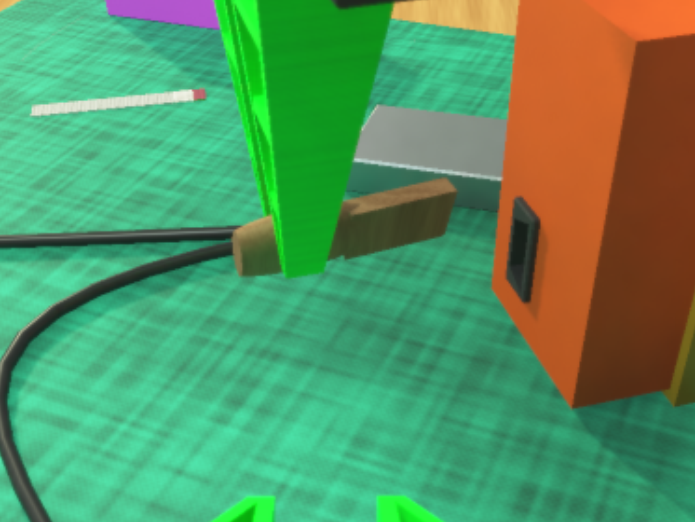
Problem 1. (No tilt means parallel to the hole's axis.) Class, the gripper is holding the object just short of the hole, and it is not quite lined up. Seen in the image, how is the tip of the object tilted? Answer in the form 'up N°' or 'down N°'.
up 4°
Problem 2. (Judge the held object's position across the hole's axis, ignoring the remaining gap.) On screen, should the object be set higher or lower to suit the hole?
lower
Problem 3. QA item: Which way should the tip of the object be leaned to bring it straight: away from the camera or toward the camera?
The tip should be leaned 3° toward the camera.
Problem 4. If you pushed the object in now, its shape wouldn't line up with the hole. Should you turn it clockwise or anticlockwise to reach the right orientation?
Turn it anticlockwise.
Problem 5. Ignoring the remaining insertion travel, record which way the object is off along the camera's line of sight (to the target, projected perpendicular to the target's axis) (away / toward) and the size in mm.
Toward, 8 mm
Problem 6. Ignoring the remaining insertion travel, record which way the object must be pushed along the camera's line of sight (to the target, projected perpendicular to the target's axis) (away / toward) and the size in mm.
Away, 8 mm
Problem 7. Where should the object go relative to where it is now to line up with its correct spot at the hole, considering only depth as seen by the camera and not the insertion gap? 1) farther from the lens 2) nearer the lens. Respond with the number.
1
